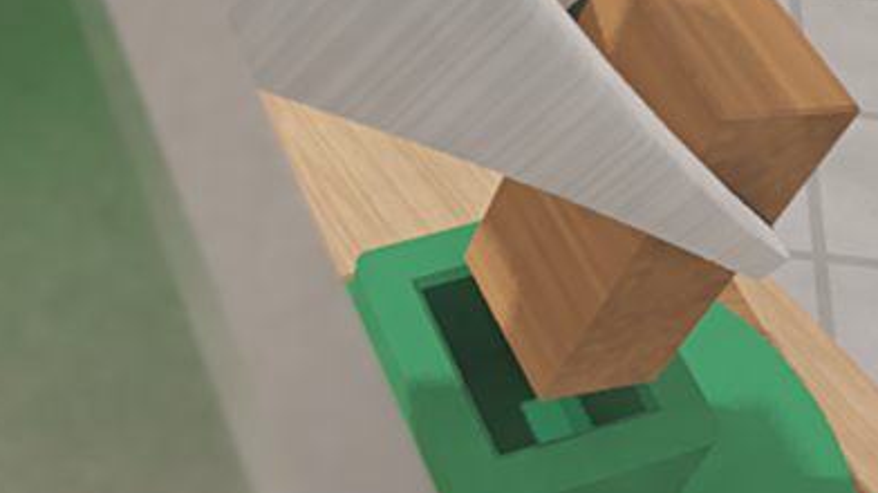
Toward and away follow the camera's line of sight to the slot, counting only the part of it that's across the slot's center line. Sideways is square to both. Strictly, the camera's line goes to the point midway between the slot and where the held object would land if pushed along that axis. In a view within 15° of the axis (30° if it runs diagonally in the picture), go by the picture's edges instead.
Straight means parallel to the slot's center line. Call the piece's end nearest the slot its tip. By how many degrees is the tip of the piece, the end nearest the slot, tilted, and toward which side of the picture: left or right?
8° to the left
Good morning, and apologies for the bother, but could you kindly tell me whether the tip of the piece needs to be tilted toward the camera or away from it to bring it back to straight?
Away
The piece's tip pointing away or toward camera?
toward
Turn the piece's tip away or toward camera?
away
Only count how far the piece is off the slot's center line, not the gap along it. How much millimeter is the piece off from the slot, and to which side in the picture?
1.9 mm to the right
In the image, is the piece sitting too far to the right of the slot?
Yes
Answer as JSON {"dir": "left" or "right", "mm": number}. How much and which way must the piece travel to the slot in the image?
{"dir": "left", "mm": 1.9}
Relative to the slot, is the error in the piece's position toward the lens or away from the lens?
Away from the lens
